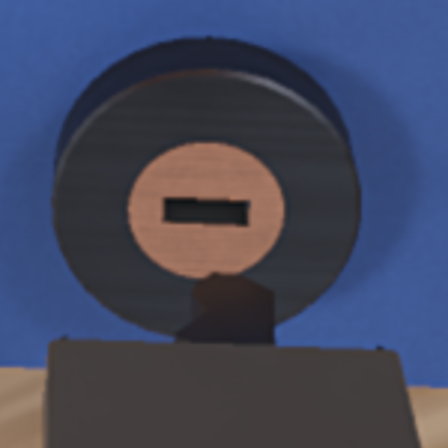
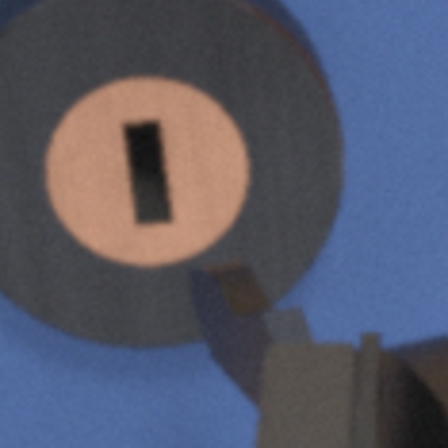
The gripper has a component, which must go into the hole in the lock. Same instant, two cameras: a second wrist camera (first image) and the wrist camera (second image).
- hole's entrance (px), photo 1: [206, 211]
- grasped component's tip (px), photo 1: [225, 287]
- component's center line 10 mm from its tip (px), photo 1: [223, 334]
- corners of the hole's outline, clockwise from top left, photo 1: [163, 196], [250, 199], [248, 226], [161, 222]
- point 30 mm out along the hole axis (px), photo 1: [222, 441]
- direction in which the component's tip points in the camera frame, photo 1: [0.12, -0.07, 0.99]
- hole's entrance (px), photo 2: [147, 173]
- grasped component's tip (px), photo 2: [207, 283]
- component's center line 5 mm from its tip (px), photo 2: [234, 311]
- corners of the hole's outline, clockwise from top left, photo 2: [121, 122], [160, 118], [174, 222], [135, 226]
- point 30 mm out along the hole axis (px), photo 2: [176, 394]
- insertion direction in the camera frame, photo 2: [-0.18, -0.53, 0.83]
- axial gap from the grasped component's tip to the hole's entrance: 15.5 mm
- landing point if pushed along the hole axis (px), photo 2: [190, 179]
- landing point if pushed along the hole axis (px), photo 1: [216, 183]
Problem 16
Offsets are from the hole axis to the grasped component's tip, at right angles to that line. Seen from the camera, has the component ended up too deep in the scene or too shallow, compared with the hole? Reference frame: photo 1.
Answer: Too shallow
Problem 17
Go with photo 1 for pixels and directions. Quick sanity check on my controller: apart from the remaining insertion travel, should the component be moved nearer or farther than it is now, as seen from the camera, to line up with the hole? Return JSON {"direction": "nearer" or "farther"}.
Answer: {"direction": "farther"}
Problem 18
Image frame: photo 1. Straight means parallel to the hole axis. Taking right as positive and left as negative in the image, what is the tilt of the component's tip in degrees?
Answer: 3°
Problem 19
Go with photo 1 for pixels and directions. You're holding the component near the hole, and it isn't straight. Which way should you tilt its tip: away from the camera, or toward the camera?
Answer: toward
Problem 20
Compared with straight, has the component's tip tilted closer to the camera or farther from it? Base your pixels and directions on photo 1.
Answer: Farther from the camera.
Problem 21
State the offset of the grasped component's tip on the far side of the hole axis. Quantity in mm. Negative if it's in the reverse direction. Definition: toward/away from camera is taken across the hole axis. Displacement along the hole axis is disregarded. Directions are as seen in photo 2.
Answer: +0.8
